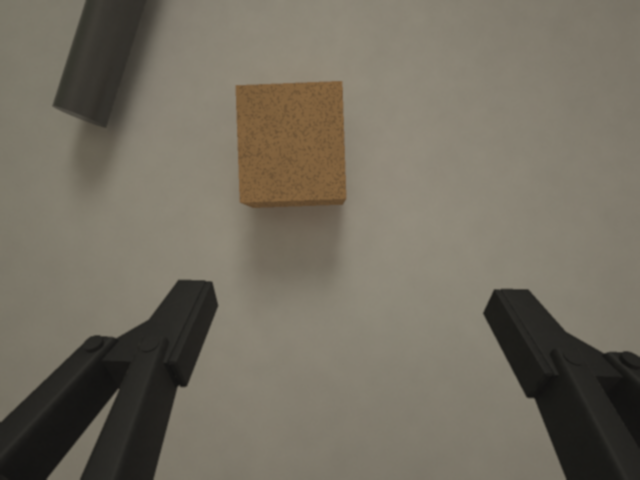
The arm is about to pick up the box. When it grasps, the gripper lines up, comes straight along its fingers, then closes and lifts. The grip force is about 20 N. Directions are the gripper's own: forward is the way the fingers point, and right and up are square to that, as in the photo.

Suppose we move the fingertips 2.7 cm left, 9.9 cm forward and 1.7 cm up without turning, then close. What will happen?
It's held firmly, and lifts cleanly.

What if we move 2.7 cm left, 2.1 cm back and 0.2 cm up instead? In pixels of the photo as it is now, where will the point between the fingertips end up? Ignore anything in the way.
(263, 339)

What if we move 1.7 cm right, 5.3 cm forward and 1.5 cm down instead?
(376, 243)

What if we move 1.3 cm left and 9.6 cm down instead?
(313, 424)

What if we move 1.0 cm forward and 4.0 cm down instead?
(343, 343)

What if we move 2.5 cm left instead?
(278, 294)

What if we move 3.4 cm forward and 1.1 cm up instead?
(348, 218)

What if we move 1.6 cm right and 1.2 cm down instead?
(392, 321)
